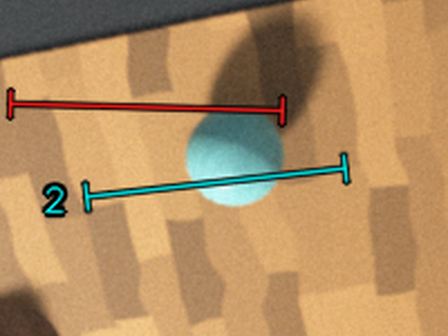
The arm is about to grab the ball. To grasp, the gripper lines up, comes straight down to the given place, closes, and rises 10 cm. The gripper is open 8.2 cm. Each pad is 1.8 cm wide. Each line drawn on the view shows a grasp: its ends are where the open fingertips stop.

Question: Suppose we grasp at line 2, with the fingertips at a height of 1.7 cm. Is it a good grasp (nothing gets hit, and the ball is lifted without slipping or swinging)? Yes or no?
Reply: Yes
